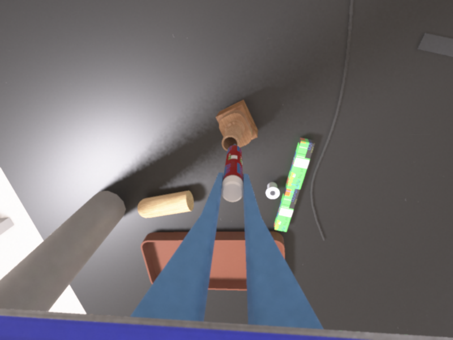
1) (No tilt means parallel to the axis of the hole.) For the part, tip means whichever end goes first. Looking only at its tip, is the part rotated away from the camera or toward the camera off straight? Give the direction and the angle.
Away from the camera, 7.5°
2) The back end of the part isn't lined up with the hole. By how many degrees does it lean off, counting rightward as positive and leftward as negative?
+2.7°
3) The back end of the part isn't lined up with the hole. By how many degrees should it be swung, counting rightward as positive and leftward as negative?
-2.7°
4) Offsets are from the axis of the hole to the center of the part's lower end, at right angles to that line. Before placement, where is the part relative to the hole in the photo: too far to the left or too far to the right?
It's too far to the right.
